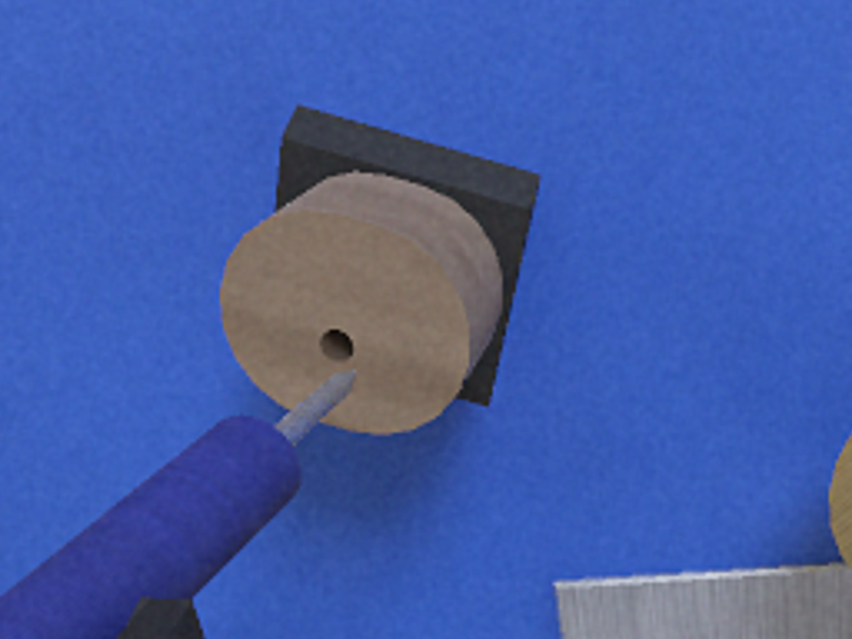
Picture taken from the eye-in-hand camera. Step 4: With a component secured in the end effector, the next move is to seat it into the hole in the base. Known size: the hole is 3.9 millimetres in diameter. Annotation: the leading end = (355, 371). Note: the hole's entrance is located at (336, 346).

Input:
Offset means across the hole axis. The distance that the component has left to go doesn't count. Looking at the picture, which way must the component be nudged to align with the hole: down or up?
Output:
Up
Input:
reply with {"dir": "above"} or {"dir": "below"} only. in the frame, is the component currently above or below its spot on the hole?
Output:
{"dir": "below"}
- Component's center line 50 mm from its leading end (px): (77, 620)
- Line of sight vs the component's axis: 34°
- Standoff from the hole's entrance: 5 mm
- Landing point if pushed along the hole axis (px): (367, 357)
